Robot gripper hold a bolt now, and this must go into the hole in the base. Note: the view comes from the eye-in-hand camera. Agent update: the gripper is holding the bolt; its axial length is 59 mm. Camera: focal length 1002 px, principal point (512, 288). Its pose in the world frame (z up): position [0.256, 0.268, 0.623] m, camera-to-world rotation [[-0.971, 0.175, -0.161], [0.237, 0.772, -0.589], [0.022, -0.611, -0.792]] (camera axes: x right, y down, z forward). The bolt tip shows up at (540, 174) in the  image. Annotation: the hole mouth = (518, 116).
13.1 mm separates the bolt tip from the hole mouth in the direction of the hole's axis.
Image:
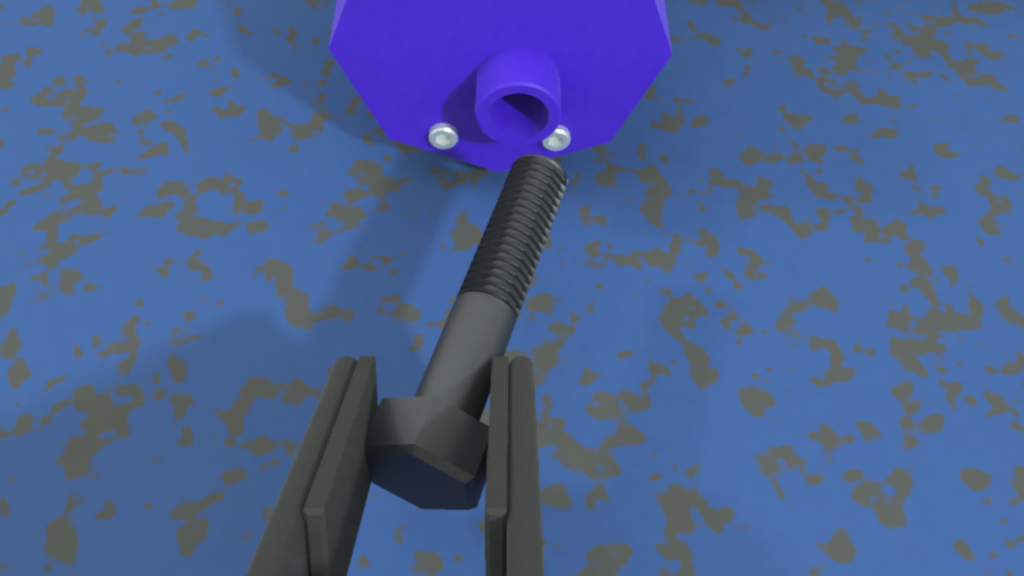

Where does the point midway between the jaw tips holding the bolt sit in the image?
(435, 402)
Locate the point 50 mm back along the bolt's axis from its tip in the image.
(439, 427)
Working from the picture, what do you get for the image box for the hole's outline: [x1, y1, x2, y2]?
[488, 93, 549, 138]
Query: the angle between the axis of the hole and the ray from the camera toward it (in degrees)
43 deg
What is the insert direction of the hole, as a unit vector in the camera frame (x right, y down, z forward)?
[0.00, -0.79, 0.61]
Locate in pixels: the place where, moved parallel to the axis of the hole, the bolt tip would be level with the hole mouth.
(538, 119)
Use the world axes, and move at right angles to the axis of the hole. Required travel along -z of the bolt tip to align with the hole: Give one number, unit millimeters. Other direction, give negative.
-0.6
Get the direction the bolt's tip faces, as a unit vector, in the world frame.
[-0.51, -0.86, 0.01]
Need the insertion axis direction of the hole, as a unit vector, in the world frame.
[-0.24, -0.97, 0.00]
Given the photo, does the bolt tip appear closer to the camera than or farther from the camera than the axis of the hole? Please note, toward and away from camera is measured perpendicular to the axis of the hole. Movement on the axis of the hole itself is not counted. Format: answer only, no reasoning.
Farther
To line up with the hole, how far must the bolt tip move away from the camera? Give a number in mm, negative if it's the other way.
-0.8
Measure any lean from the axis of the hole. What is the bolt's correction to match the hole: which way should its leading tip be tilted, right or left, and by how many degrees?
Left, 17 degrees
